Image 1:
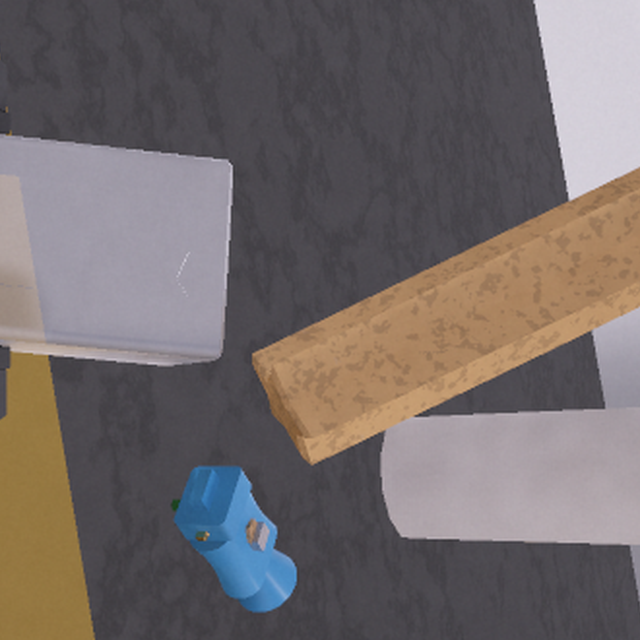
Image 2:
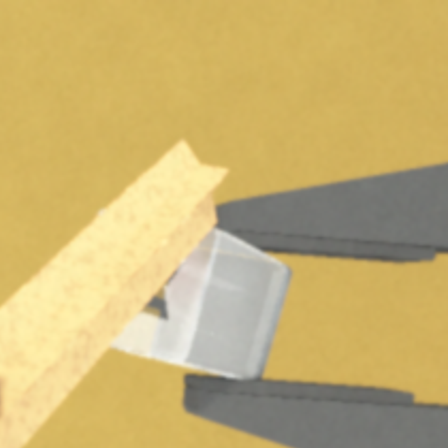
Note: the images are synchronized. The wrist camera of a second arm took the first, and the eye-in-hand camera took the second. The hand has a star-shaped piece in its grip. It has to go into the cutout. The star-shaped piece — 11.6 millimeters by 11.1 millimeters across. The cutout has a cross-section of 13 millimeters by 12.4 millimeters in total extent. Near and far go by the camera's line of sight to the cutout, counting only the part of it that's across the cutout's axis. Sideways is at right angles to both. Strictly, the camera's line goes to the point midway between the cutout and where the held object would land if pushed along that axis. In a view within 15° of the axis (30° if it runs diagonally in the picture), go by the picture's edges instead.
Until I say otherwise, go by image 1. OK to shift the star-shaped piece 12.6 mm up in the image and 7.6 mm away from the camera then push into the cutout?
No. Swing the star-shaped piece's rear end 31° down in the image and 7° away from the camera, pivoting on its tip. Turn it 8° counterclockwise, as seen from its rear end. Then make that move, and push it straight in.
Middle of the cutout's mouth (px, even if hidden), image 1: x=198, y=270
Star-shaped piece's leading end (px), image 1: x=279, y=409
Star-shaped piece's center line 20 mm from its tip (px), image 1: x=473, y=315
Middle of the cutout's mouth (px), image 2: x=139, y=284
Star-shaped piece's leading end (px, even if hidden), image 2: x=188, y=184
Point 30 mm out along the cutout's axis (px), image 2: x=33, y=244
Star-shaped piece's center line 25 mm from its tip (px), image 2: x=117, y=257
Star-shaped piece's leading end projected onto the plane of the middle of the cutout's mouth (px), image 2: x=207, y=196
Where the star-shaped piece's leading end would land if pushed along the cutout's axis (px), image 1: x=210, y=402
